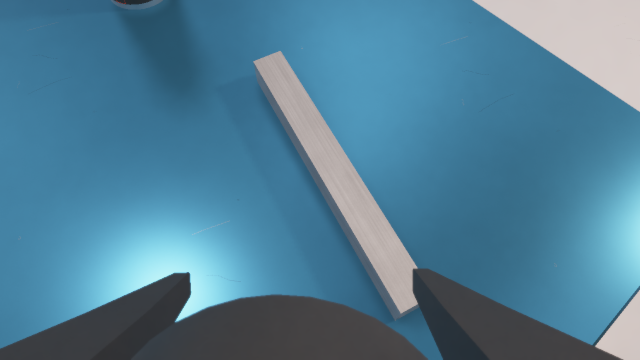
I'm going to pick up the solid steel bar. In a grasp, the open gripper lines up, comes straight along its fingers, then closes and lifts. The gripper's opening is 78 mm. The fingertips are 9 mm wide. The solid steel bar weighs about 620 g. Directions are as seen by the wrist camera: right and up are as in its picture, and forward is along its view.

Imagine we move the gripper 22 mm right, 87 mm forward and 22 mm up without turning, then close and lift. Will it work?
No.

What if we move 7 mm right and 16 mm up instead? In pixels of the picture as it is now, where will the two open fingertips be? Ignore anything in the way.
[211, 238] and [433, 235]

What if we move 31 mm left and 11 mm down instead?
[103, 313] and [325, 309]
